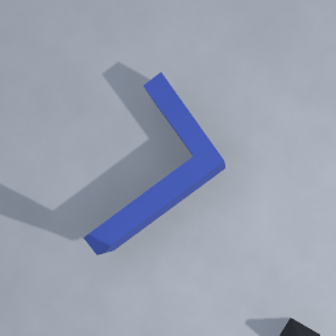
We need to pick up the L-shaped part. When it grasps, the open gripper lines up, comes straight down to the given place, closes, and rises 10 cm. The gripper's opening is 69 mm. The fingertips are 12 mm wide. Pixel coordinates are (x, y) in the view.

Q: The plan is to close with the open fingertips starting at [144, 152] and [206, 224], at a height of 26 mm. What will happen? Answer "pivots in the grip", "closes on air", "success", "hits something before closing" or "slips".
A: success
